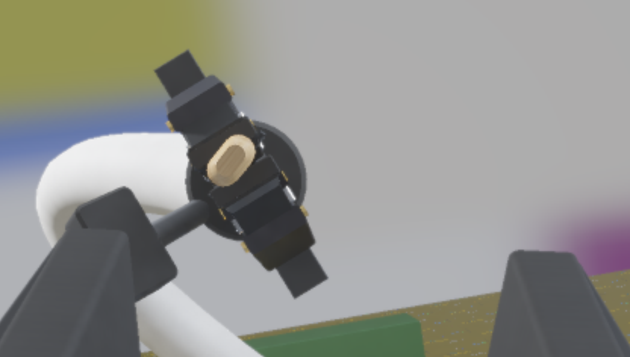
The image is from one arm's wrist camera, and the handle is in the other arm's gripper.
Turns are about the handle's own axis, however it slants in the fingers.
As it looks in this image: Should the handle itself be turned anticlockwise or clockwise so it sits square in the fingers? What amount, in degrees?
19.5° clockwise

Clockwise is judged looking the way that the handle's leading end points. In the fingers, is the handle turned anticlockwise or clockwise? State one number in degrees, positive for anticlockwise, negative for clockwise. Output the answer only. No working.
-19.5
